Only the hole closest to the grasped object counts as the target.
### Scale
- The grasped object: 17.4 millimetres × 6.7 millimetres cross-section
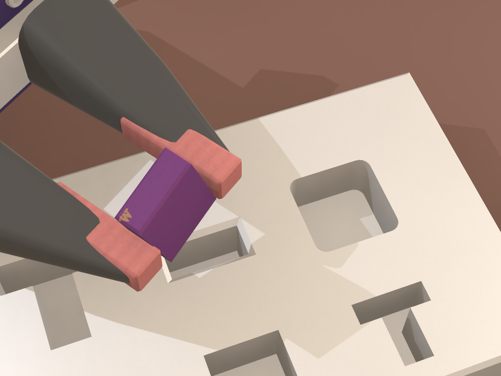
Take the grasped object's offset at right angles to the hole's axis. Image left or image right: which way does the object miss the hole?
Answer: Image left

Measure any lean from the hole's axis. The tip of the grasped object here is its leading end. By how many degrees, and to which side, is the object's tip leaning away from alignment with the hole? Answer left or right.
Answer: 12 degrees, right

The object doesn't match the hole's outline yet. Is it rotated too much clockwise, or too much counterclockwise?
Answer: It's rotated too much counterclockwise.

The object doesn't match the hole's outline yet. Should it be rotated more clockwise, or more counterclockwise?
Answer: It should be rotated more clockwise.

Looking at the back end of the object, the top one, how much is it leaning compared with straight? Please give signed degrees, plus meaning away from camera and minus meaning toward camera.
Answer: -14°

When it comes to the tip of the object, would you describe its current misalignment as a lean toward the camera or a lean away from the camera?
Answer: Away

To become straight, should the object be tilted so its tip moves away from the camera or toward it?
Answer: It should be tilted so its tip moves toward the camera.
